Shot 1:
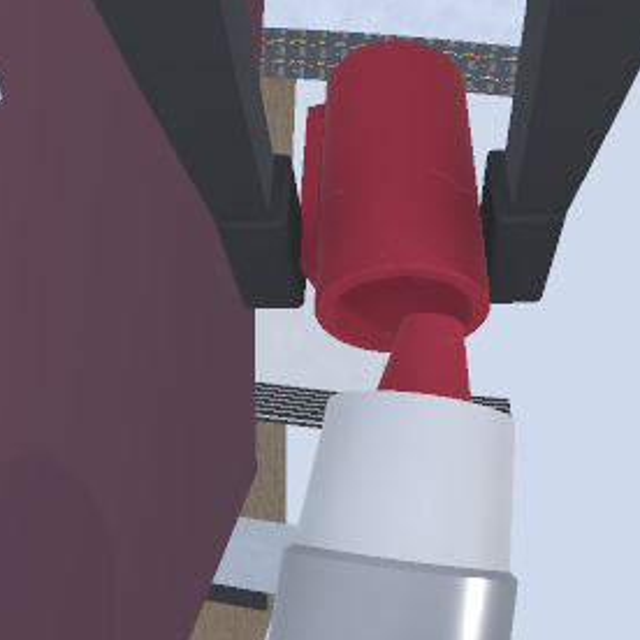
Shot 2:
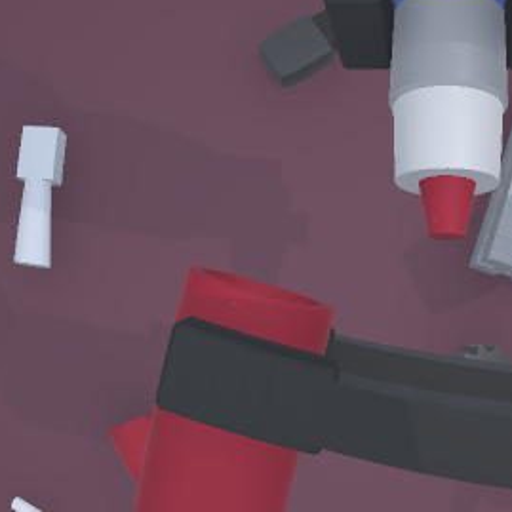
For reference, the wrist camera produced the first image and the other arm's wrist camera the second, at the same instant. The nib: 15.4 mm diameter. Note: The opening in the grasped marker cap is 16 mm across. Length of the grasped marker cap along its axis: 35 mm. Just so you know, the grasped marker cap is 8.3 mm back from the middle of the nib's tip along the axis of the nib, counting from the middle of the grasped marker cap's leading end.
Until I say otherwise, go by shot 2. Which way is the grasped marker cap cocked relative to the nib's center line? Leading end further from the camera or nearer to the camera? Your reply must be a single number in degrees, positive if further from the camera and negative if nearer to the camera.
-8.8

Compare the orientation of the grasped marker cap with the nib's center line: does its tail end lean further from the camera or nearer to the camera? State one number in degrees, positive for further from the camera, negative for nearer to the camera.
+8.8

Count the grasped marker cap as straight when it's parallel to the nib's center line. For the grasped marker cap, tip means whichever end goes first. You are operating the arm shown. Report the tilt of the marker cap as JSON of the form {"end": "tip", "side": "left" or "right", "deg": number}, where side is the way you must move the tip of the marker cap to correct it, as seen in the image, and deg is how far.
{"end": "tip", "side": "left", "deg": 10.9}

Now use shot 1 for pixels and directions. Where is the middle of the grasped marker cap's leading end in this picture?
(402, 315)

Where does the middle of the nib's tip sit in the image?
(433, 323)

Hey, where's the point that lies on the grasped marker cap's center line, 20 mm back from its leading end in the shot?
(398, 176)

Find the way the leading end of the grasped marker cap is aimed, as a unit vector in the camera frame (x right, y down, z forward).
[0.02, 0.81, -0.59]

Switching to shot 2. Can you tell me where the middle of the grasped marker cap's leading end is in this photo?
(261, 288)

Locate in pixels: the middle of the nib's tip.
(446, 236)

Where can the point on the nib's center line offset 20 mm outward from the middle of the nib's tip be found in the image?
(444, 390)

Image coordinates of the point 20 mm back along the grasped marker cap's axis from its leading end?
(227, 428)

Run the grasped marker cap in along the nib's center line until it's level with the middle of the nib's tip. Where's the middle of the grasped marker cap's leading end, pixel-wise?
(267, 226)

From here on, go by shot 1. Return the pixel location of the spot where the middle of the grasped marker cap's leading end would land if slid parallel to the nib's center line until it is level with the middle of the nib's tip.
(392, 386)
